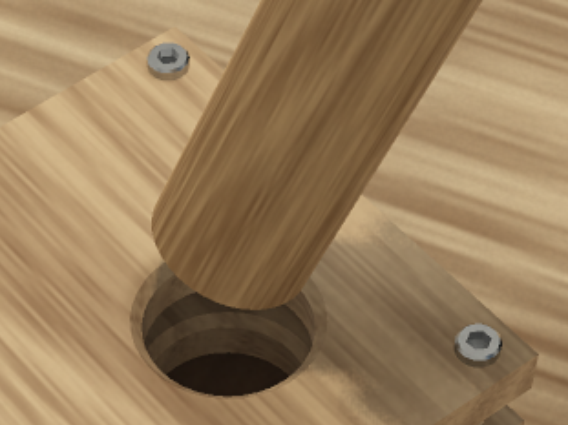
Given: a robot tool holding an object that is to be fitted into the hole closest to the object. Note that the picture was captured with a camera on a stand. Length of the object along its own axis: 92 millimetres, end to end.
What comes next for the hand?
Swing the object's back end 21 degrees left and 2 degrees closer to the camera, pivoting on its leading end. Shift the object 5.8 mm closer to the camera. Then slide it straight in.
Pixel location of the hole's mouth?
(228, 319)
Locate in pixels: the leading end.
(231, 242)
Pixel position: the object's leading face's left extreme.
(151, 221)
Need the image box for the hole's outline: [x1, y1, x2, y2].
[141, 252, 315, 389]
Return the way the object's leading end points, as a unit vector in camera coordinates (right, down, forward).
[-0.31, 0.53, 0.79]
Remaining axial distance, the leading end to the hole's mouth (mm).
8.7 mm
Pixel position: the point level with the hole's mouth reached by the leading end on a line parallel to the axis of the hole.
(230, 284)
